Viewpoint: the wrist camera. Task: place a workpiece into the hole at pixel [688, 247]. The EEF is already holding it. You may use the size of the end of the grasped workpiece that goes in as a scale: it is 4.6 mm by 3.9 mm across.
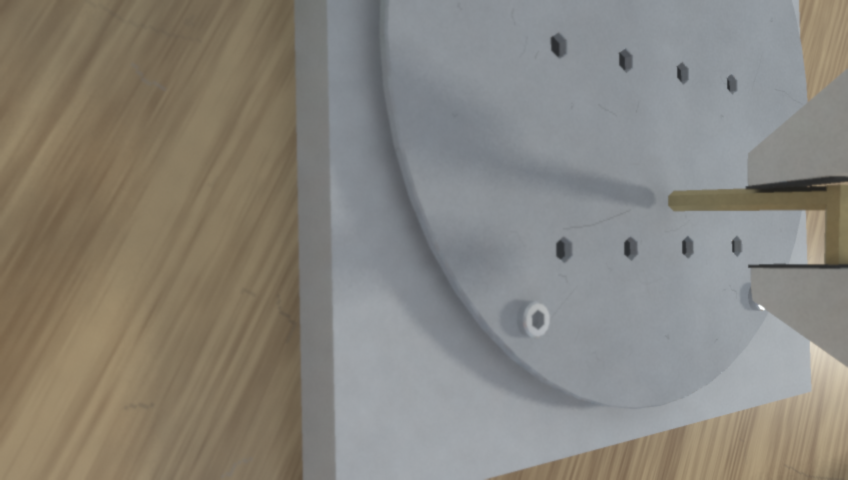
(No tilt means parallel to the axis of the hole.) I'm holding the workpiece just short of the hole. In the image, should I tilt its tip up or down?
Down
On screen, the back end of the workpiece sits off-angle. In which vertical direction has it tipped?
Down
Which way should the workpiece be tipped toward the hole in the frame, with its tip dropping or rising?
dropping
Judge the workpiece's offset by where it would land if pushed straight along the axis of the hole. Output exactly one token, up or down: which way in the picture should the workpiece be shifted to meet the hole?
down
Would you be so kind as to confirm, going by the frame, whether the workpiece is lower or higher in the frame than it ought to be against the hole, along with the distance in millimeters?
Higher, 10.6 mm
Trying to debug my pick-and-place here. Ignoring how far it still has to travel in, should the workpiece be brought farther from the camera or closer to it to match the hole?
Farther
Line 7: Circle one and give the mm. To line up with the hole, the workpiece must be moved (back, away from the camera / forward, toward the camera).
Back, away from the camera, 8.4 mm
